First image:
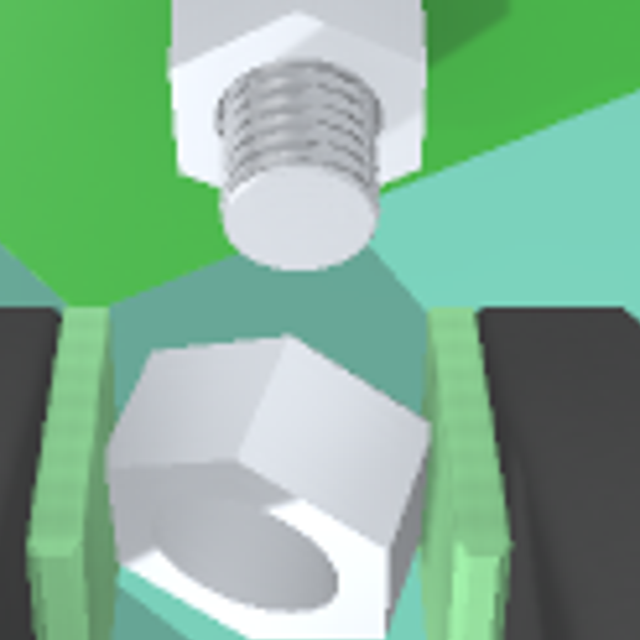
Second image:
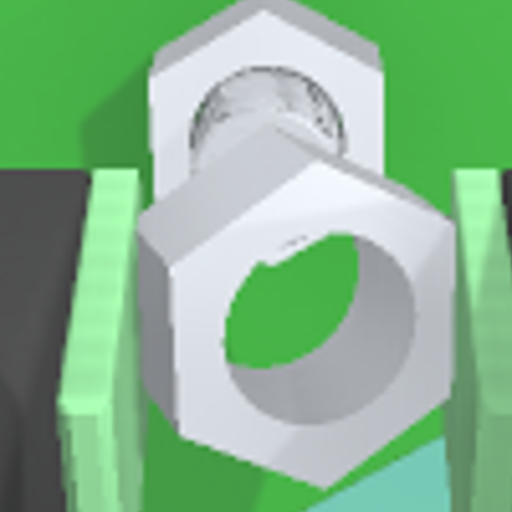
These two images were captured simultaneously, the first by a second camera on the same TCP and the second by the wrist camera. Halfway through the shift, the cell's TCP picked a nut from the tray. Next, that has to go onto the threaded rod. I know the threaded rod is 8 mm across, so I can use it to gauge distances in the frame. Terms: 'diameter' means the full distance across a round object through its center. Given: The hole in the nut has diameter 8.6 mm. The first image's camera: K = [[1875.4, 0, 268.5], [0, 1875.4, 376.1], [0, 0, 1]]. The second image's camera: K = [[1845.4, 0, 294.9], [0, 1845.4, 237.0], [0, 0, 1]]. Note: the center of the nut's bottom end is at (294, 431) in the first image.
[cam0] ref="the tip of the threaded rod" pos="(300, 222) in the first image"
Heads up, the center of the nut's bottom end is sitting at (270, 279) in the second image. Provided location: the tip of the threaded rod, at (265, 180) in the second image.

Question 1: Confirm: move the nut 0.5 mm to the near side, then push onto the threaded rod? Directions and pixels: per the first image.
Not yet. That move goes the wrong way. Swing the nut's tail end 19.3 deg right, pivoting on its leading end. Shift the nut 0.5 mm to the far side. Then push it straight on.
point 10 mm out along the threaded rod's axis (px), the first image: (302, 385)
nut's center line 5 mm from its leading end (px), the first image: (257, 522)
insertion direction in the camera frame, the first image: [0.00, -0.80, 0.60]
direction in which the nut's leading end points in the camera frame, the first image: [0.33, -0.77, 0.55]
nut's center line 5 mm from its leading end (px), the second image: (307, 315)
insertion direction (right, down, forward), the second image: [0.00, -0.34, 0.94]
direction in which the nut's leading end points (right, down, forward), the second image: [-0.33, -0.29, 0.90]
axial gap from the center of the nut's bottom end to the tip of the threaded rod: 13.0 mm
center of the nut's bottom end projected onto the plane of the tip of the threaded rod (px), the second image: (273, 190)
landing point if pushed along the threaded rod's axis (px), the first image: (292, 215)

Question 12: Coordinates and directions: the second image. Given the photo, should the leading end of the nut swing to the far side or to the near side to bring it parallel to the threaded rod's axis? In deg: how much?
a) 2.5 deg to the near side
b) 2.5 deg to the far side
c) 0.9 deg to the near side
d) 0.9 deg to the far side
a

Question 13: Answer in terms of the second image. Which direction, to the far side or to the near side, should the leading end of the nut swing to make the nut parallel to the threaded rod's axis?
near side
